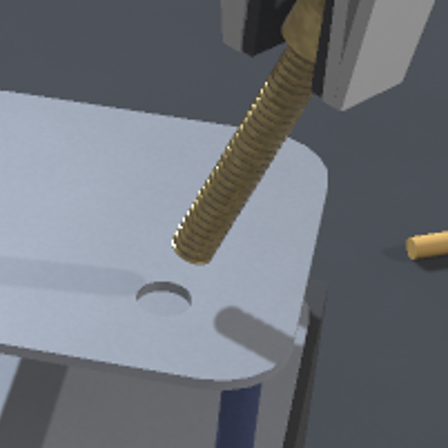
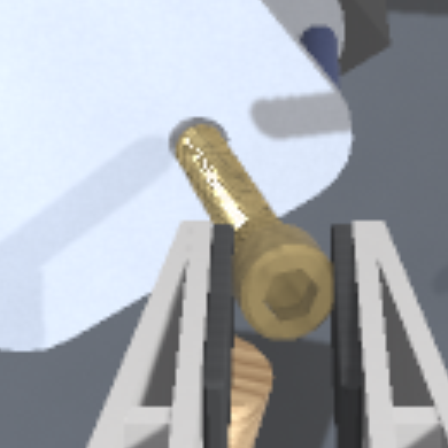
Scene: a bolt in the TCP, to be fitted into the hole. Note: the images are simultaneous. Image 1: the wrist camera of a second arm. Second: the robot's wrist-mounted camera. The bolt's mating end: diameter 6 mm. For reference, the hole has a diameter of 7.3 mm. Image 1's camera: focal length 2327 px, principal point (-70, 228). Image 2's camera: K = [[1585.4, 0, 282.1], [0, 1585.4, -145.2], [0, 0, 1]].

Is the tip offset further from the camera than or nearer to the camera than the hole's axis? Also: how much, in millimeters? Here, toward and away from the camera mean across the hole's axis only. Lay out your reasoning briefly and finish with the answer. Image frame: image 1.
Image 1: tip at (190, 250), hole at (164, 298)
Image 2: tip at (199, 148), hole at (198, 142)
Let g be the gap along the axis, d the offset away from image 1's camera, and s the offset to the right in image 1
s ≈ 2.8 mm
In image 1 it looks 6.6 mm out along the axis: 0.78 g + 0.63 d = 6.6
In image 2 it looks 0.6 mm out along the axis: 0.56 g - 0.56 d - 0.61 s = 0.6
Solving: g = 6.5 mm, d = 2.4 mm
Answer: Further, 2.4 mm
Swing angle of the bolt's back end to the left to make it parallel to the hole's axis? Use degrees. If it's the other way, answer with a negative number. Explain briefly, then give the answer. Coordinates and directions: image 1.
Tip at (190, 250)
30 mm back along its center line: (296, 76)
If it were straight, that would be at (210, 57)
The difference has a component of 88.0 px to the right
At about 8.29 px/mm, that's 88.0 / 8.29 = 10.6 mm
Its back end leans asin(10.6 / 30) = 21° that way, so its tip points to the left
Answer: +21
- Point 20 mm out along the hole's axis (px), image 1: (175, 175)
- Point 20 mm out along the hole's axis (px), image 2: (189, 247)
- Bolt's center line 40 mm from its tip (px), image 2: (289, 291)
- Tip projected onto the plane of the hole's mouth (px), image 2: (202, 116)
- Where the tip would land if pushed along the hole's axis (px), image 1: (186, 289)
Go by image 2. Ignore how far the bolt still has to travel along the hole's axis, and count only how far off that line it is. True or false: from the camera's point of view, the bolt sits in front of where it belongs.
True
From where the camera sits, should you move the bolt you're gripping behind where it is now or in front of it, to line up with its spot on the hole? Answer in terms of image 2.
Behind
